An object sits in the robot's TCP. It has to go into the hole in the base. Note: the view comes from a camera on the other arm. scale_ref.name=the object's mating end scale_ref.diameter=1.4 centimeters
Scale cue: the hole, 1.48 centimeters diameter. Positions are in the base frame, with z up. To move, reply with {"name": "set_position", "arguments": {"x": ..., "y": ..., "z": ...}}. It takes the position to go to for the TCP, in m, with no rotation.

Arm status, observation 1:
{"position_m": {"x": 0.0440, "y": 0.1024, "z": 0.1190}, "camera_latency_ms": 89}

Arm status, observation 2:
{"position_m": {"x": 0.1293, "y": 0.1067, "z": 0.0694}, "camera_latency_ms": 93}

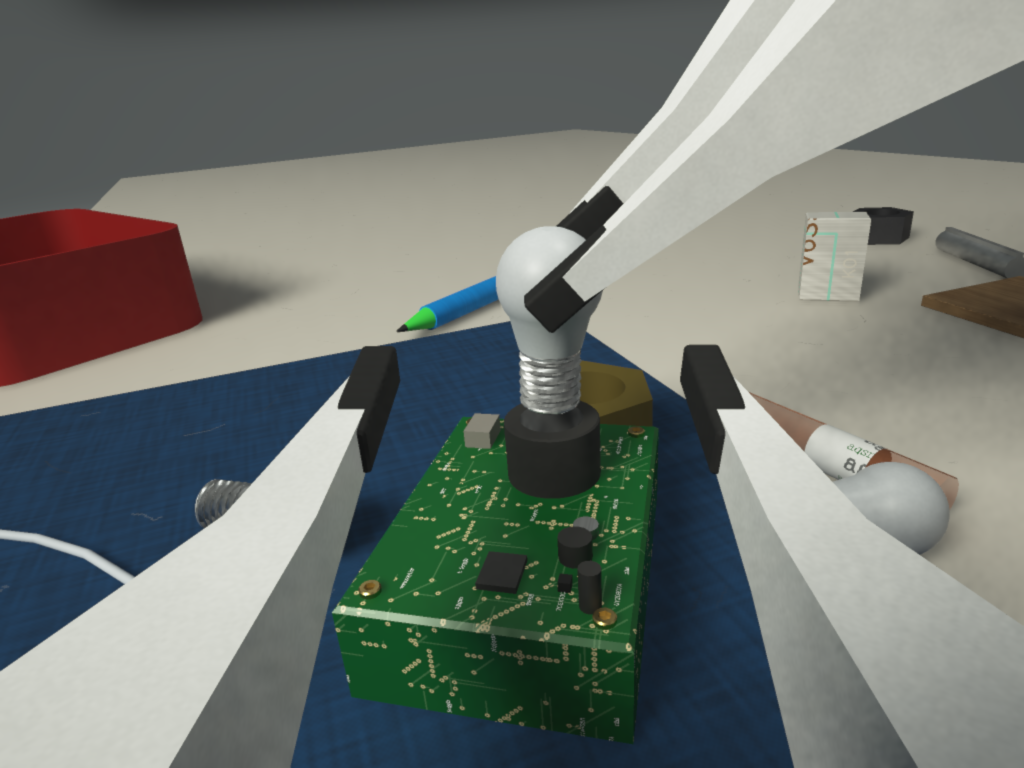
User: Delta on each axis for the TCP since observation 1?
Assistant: {"x": 0.0853, "y": 0.0043, "z": -0.0496}

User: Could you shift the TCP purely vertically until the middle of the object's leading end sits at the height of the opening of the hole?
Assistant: {"name": "set_position", "arguments": {"x": 0.1293, "y": 0.1067, "z": 0.0650}}

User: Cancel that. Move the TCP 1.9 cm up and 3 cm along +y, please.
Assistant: {"name": "set_position", "arguments": {"x": 0.1293, "y": 0.1367, "z": 0.0884}}

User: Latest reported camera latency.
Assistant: 93 ms
